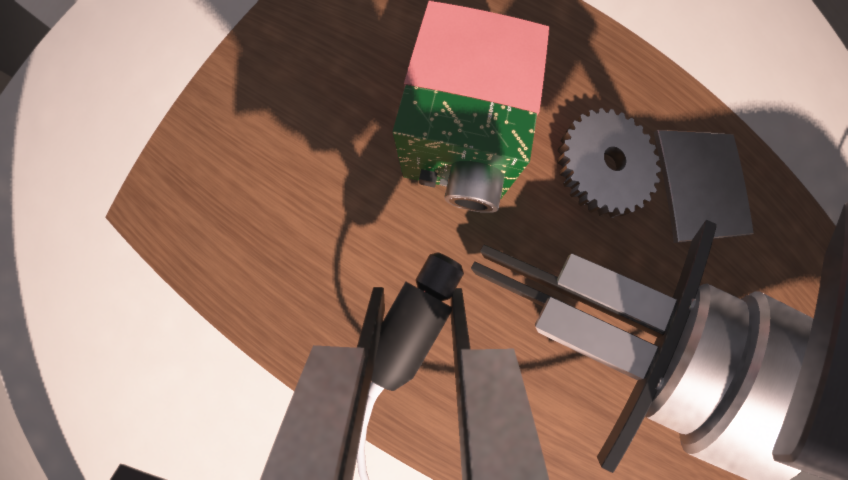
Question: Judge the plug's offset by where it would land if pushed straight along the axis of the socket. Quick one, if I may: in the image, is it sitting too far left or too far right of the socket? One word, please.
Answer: left

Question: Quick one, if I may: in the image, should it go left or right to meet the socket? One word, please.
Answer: right

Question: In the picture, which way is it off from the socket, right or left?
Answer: left

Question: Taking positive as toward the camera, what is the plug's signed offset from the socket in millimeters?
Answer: +24.9 mm

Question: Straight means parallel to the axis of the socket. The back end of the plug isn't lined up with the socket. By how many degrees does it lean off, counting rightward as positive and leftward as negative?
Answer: -17°
